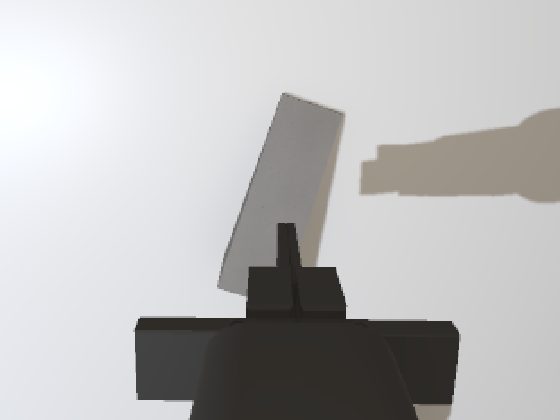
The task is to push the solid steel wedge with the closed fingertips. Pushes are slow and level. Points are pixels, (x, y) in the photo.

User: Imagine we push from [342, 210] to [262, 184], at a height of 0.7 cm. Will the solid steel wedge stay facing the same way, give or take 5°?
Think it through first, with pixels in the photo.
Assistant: In the photo, it goes mostly left.
The center of mass is at [272, 217].
The push's line passes above the center of mass.
Pushing left, above the center of mass, turns it counterclockwise.
Answer: No
